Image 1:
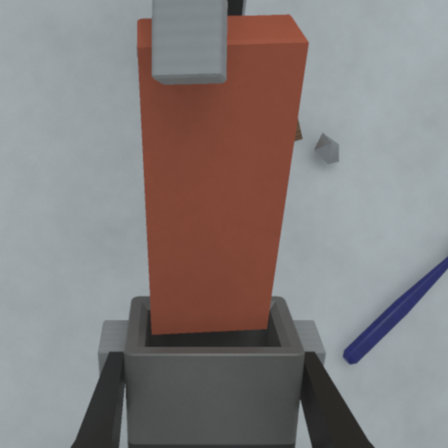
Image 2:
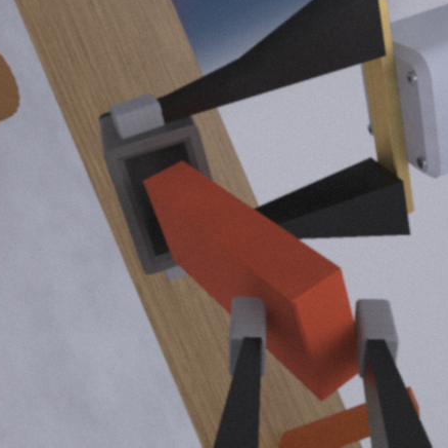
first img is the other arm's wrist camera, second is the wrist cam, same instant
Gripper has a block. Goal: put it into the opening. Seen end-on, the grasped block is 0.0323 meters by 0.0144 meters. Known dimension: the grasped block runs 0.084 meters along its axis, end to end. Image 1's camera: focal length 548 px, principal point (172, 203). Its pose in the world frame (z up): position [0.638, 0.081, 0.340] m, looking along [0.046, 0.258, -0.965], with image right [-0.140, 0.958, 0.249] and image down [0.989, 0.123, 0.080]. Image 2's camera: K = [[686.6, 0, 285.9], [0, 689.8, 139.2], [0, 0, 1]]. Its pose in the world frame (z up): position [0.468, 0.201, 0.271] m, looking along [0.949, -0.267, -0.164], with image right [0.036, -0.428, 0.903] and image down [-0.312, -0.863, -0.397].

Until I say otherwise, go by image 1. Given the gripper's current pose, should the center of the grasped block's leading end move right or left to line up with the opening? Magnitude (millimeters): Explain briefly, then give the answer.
Tip at (206, 313), opening at (211, 322)
Gap along the axis ≈ 3.8 mm
Pushed straight in, it lands at (206, 324)
Its miss has a component of 4.6 px left
Scale that way ≈ 3.41 px/mm
Offset = 4.6 / 3.41 = 1.3 mm
Final answer: Right, 1.3 mm

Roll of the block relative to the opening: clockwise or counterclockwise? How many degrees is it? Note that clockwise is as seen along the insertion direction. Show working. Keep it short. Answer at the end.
Across its tip, its midline runs from (153, 316) to (259, 311)
Matched to the opening, that would run from (153, 313) to (260, 313)
So it's rolled about 3° counterclockwise
Final answer: Counterclockwise, 3°

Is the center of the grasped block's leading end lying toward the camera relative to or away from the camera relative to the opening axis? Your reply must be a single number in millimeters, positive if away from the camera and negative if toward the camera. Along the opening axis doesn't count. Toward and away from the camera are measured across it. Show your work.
Image 1: tip at (206, 313), opening at (211, 322)
Image 2: tip at (177, 211), opening at (170, 203)
Let g be the gap along the axis, d the offset away from image 1's camera, and s the offset to the right in image 1
s ≈ -1.3 mm
In image 1 it looks 2.5 mm out along the axis: 0.84 g + 0.54 d = 2.5
In image 2 it looks 1.3 mm across the axis (right is positive): -1.0 d + 0.07 s = 1.3
Solving: g = 3.9 mm, d = -1.4 mm
Final answer: -1.4

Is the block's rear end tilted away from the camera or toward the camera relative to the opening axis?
Toward

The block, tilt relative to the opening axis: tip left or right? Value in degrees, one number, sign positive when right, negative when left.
-1

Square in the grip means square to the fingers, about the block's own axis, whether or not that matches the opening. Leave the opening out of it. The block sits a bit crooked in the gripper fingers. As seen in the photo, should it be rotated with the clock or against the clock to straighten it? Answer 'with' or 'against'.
with

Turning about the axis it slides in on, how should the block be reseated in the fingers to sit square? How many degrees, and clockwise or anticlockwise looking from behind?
18 degrees clockwise
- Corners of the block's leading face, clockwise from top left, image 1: (153, 299), (255, 294), (263, 328), (154, 334)
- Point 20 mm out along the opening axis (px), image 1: (212, 261)
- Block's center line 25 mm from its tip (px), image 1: (209, 250)
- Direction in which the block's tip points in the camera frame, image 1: [0.01, 0.79, 0.61]
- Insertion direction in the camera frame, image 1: [0.00, 0.94, 0.35]
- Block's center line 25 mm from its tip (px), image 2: (213, 240)
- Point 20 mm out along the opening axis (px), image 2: (179, 232)
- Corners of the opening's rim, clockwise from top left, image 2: (123, 162), (185, 143), (213, 240), (156, 259)
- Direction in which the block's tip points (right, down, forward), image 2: [-0.56, -0.27, 0.78]
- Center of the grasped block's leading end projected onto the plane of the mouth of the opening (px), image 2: (175, 205)
